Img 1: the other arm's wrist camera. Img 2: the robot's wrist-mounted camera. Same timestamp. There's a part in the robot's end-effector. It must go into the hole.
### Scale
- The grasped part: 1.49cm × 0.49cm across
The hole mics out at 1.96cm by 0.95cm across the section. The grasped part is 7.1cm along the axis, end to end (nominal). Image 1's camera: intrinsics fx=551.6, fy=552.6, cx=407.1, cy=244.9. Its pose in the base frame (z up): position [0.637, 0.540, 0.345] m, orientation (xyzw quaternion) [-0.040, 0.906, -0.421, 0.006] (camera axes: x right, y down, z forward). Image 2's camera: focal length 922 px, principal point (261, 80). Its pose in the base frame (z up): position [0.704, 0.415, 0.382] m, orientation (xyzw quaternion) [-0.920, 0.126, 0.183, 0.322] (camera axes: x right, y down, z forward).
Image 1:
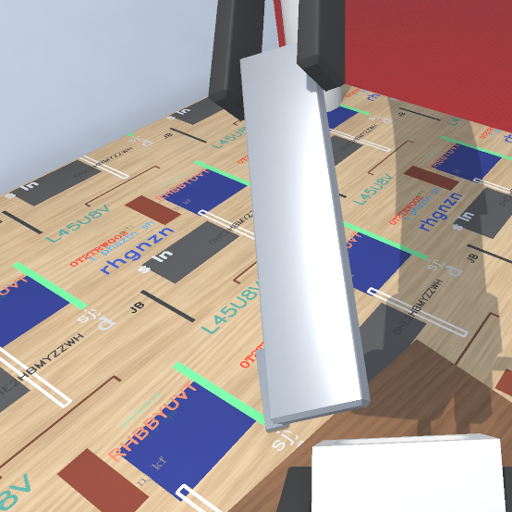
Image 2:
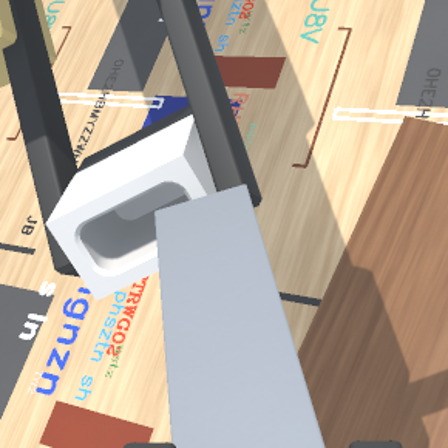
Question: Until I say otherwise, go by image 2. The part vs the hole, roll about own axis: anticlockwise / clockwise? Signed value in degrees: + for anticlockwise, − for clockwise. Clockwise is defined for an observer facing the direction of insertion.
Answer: -14

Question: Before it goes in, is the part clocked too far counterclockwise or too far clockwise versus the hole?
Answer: clockwise

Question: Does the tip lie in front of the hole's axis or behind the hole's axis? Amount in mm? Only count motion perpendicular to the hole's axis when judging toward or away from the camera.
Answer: In front, 8.7 mm

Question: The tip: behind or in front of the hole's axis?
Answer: In front

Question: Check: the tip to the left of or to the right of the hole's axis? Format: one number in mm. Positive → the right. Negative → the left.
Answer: 9.1

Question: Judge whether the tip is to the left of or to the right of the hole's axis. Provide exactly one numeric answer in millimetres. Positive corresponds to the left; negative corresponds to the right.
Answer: -9.1

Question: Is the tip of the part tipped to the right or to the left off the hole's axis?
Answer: Left

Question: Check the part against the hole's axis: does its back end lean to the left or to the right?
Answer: Right

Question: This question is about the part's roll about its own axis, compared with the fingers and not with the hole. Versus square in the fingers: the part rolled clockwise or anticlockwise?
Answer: Anticlockwise

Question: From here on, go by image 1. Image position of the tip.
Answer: (321, 415)

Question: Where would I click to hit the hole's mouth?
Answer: (404, 439)

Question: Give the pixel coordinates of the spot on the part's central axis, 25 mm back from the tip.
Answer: (303, 265)

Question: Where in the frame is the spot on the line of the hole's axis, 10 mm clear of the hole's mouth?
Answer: (402, 372)

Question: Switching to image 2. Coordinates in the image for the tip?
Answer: (204, 208)

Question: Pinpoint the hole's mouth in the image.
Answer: (138, 229)

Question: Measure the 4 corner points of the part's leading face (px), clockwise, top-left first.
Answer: (157, 210), (243, 184), (249, 206), (164, 232)

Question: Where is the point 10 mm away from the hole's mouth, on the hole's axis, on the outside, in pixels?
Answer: (127, 258)

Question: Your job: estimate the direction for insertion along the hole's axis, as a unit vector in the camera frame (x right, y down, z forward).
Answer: [0.03, -0.29, 0.96]

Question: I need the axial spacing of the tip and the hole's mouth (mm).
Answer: 4.0 mm

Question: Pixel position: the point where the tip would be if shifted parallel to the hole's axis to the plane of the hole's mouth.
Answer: (206, 198)

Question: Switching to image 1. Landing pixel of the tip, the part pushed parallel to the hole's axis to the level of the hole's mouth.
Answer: (321, 442)

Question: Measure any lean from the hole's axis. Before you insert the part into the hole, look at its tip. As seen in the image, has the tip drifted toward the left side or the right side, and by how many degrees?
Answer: The right side, 8 degrees
